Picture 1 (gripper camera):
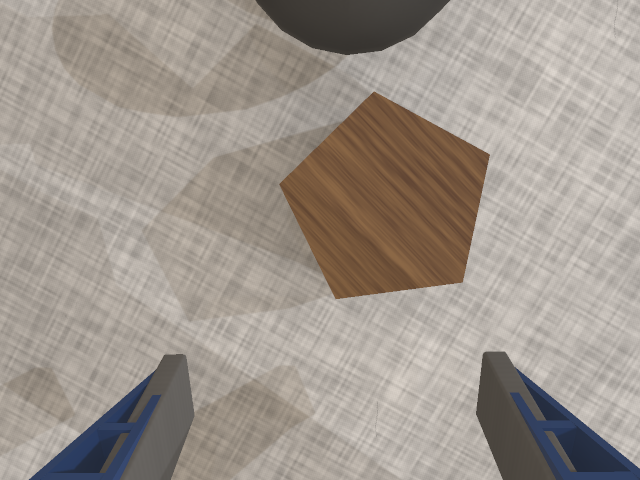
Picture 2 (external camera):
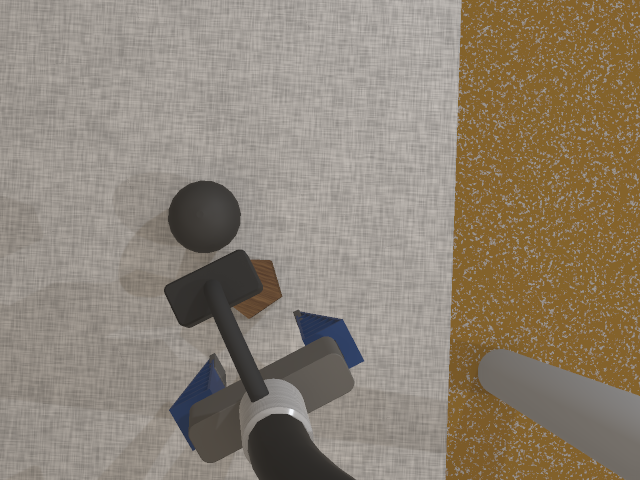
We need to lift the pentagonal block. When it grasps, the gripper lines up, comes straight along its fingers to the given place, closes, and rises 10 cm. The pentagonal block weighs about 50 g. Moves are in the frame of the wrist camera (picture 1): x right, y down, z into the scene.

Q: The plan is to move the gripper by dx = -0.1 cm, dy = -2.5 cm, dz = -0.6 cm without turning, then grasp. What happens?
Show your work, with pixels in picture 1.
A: Open fingertips: (180, 296) and (483, 293)
Their height above the table: 4.8 cm
Way in: clear.
Between the pads: nothing. They close 0.7 cm short of it.
Answer: The fingers miss it, and close on air.

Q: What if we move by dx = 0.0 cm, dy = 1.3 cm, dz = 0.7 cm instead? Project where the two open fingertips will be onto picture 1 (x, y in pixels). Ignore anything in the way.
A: (197, 424) and (470, 423)

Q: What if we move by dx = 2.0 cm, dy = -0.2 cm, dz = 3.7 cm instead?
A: (275, 349) and (500, 347)
